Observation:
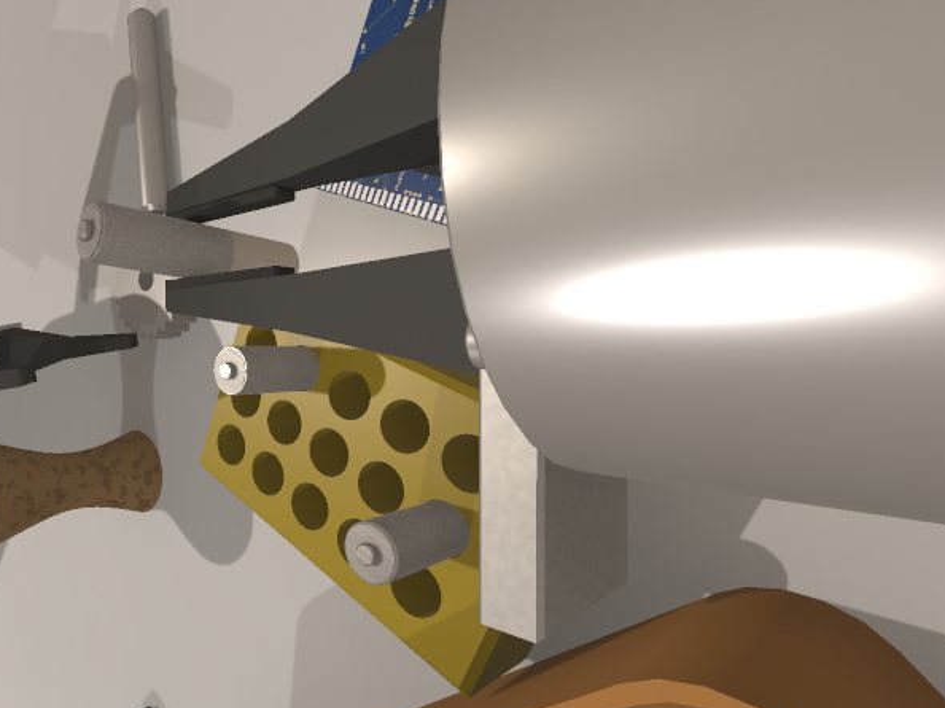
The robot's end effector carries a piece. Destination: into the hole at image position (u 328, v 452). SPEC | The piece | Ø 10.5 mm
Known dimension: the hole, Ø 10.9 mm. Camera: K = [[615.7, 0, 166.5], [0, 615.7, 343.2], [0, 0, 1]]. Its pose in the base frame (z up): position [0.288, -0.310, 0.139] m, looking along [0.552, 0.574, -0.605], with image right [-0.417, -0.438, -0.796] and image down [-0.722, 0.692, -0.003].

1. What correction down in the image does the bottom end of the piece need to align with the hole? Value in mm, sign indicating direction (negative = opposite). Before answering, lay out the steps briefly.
Leading end at [282, 268], hole at [328, 452]
Gap along the axis ≈ 16.9 mm
Pushed straight in, it lands at [333, 274]
Its miss has a component of 177.8 px up in the image
Scale that way ≈ 4.47 px/mm
Offset = 177.8 / 4.47 = 39.8 mm
Final answer: 39.8

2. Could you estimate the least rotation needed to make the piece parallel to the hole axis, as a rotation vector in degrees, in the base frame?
[0, -6, 0]

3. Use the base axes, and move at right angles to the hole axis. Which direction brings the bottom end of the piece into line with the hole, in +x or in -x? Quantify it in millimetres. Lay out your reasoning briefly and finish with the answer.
Move down in the image ≈ 39.8 mm, along [-0.75, 0.66, 0.00]
Move away from the camera ≈ 3.3 mm, along [0.66, 0.75, 0.00]
x: 39.8 × -0.75 + 3.3 × 0.66 = -27.7 mm
Final answer: -x, 27.7 mm

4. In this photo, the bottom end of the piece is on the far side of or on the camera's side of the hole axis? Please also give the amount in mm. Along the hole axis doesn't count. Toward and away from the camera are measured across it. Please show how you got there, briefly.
Leading end at [282, 268], hole at [328, 452]
Gap along the axis ≈ 16.9 mm
Pushed straight in, it lands at [333, 274]
Its miss has a component of 12.2 px towards the camera
Scale that way ≈ 3.65 px/mm
Offset = 12.2 / 3.65 = 3.3 mm
Final answer: Camera's side, 3.3 mm

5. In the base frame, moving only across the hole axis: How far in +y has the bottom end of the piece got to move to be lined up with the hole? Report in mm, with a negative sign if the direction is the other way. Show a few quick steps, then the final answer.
Move down in the image ≈ 39.8 mm, along [-0.75, 0.66, 0.00]
Move away from the camera ≈ 3.3 mm, along [0.66, 0.75, 0.00]
y: 39.8 × 0.66 + 3.3 × 0.75 = 28.7 mm
Final answer: 28.7

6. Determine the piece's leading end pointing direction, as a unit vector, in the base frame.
[-0.11, 0.00, -0.99]

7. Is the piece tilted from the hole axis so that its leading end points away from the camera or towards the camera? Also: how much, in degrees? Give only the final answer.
Towards, 4°

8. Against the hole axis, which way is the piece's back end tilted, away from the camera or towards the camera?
Away
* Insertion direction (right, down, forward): [0.80, 0.00, 0.61]
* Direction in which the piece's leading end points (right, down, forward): [0.84, 0.08, 0.54]
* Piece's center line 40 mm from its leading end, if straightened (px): [118, 250]
